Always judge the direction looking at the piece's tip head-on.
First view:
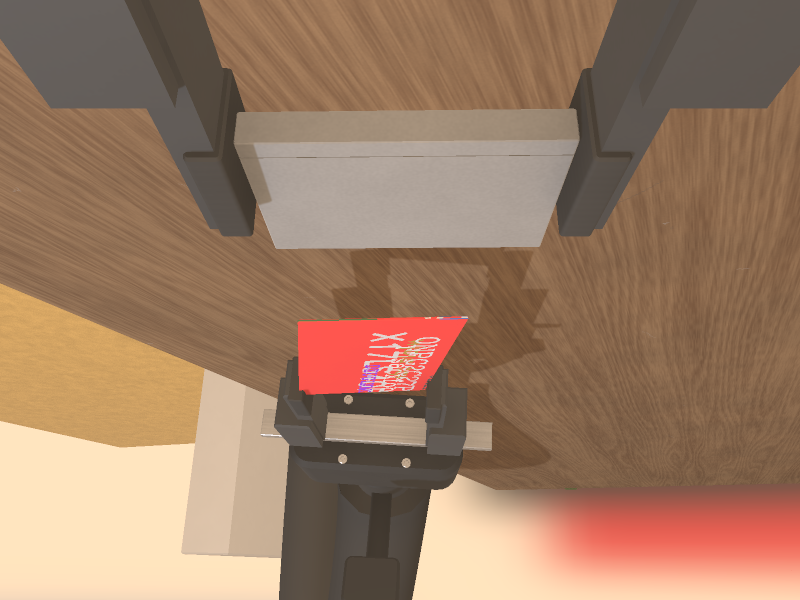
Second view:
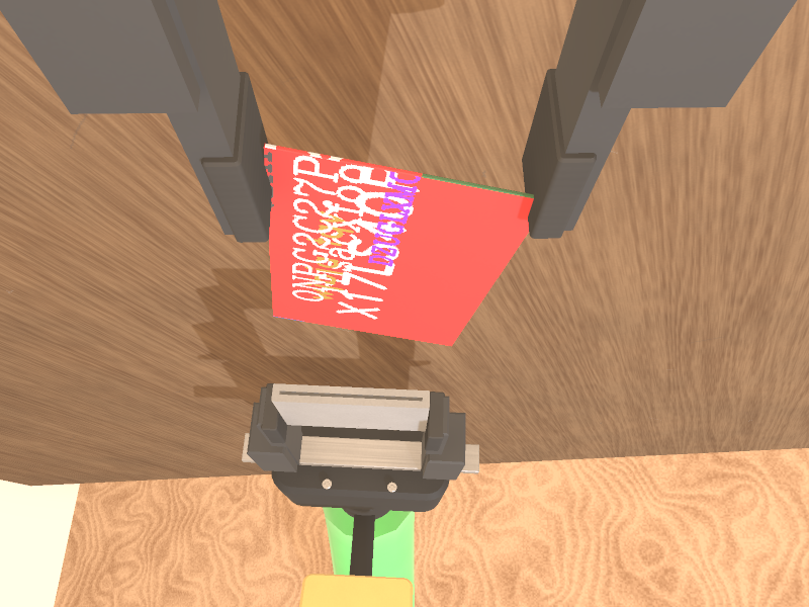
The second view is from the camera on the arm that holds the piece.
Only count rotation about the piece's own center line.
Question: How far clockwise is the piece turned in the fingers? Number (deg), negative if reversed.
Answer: -8
